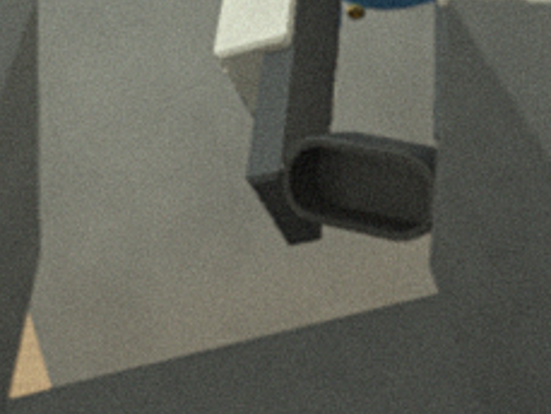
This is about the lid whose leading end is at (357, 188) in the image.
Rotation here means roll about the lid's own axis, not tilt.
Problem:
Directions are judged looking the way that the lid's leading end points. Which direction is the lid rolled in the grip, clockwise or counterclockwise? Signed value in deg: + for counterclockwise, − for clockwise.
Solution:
+22.2
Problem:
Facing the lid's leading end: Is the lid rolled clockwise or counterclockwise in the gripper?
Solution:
Clockwise
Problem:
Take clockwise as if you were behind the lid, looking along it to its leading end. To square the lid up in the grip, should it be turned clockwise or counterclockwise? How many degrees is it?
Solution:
Clockwise, 22.2°
